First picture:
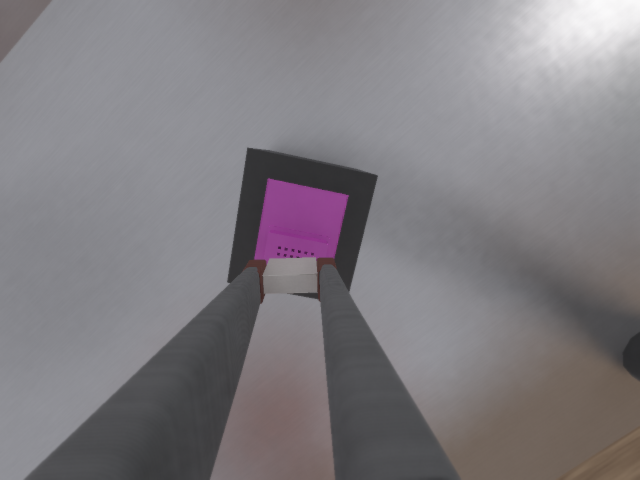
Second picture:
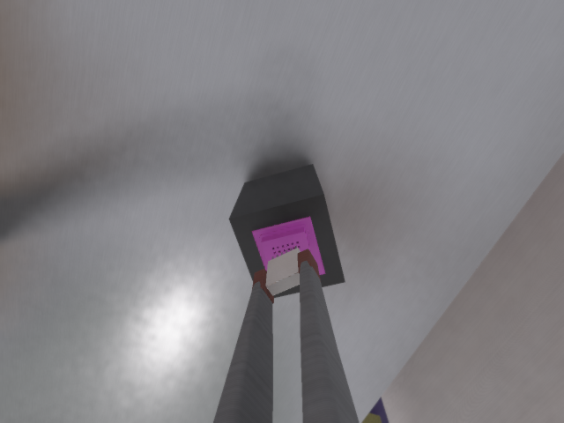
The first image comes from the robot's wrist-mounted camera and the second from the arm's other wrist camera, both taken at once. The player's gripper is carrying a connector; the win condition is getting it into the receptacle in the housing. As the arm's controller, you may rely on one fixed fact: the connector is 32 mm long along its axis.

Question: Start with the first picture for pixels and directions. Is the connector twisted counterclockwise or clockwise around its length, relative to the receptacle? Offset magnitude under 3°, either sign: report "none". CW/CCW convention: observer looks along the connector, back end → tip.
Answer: Counterclockwise

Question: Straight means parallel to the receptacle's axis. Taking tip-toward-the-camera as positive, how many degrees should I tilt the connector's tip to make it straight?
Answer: 2 degrees

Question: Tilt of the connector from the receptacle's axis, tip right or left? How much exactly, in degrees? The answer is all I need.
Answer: Left, 1°

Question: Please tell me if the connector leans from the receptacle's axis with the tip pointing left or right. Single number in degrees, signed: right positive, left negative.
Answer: -1

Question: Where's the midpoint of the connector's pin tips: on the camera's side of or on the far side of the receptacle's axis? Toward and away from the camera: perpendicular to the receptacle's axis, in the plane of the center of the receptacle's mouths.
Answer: Far side

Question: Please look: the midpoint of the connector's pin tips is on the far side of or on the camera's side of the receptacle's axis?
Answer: Far side
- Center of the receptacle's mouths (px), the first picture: x=295, y=254
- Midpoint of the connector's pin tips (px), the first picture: x=293, y=262
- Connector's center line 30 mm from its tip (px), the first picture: x=290, y=282
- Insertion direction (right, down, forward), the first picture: [-0.02, -0.24, 0.97]
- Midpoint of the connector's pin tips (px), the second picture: x=285, y=253
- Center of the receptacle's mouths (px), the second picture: x=286, y=247
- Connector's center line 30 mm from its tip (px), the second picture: x=285, y=282
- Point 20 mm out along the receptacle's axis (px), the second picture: x=286, y=263
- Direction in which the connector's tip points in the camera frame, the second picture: [0.01, -0.42, 0.91]
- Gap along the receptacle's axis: 10 mm
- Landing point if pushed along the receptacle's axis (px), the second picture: x=285, y=246
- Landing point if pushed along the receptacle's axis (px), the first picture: x=294, y=256

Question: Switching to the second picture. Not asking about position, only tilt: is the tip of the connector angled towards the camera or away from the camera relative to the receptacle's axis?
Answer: Towards
